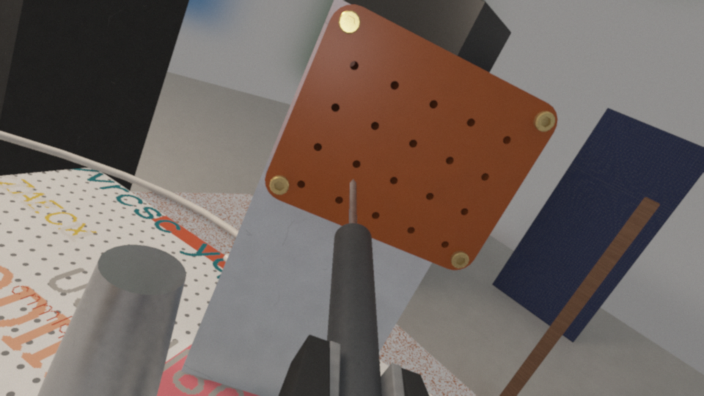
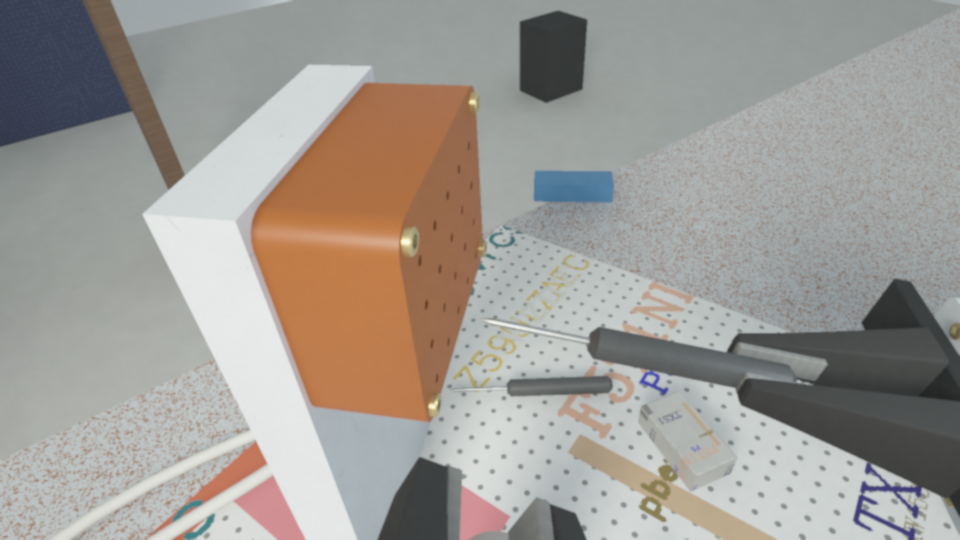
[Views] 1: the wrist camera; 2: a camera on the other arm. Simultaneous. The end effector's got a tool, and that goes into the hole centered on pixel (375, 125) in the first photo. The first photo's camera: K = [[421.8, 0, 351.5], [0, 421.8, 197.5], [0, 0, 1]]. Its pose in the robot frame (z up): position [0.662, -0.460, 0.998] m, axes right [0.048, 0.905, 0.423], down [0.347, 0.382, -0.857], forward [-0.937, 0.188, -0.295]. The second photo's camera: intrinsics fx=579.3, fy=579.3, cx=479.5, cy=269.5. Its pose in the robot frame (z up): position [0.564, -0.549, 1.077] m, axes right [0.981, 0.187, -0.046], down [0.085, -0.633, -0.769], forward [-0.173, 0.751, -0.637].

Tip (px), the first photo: (353, 179)
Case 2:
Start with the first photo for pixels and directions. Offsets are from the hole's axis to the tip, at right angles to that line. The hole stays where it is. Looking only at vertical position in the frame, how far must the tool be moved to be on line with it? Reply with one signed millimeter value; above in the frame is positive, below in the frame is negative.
+14.6 mm
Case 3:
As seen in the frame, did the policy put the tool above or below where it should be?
Below
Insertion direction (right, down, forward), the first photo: [-0.05, -0.35, 0.94]
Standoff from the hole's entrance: 10.4 mm
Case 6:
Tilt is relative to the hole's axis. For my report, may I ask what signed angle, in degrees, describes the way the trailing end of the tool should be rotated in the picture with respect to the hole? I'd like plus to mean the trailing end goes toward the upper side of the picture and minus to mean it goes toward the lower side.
+9°
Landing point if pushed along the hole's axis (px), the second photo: (444, 315)
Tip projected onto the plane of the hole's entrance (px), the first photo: (351, 169)
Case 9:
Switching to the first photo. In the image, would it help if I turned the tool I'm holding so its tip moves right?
No
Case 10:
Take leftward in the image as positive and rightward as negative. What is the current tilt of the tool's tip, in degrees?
-3°
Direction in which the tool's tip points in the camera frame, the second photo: [-0.98, -0.19, 0.06]
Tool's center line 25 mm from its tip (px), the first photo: (353, 222)
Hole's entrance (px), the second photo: (439, 268)
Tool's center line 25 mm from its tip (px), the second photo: (570, 337)
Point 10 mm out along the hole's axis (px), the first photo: (378, 132)
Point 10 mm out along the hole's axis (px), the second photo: (477, 272)
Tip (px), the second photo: (481, 319)
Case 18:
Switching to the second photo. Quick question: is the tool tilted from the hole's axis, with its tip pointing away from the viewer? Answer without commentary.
No
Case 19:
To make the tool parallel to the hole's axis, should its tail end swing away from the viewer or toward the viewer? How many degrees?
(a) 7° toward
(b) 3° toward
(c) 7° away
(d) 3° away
a
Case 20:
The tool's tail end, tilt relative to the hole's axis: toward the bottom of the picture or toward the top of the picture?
Down
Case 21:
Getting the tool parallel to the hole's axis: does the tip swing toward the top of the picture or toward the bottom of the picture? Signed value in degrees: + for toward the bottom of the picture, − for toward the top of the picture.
+6
